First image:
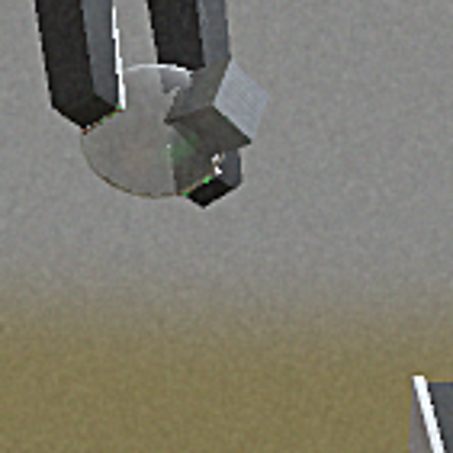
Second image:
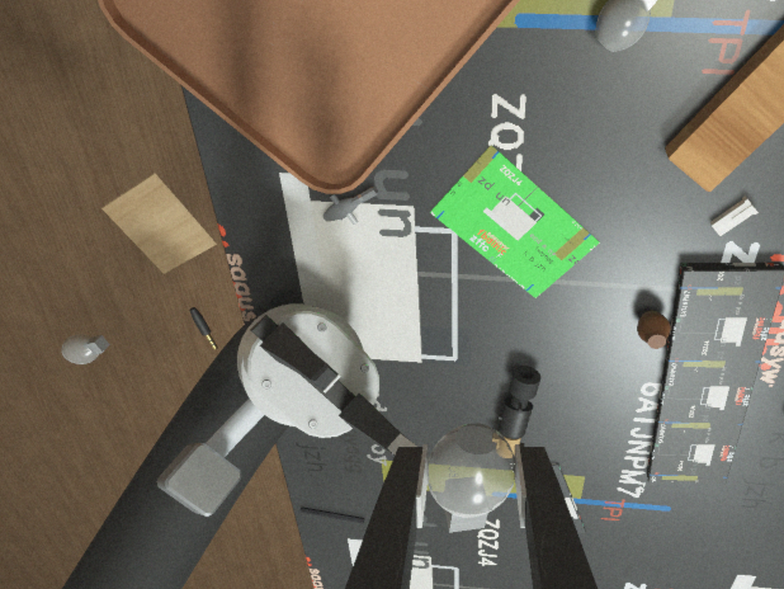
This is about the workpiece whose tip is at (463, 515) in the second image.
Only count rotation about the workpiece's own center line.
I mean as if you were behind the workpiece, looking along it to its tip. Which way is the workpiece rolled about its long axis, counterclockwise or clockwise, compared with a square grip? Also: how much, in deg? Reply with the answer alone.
12° counterclockwise
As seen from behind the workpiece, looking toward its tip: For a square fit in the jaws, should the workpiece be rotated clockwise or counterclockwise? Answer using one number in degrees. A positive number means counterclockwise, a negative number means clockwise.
-12
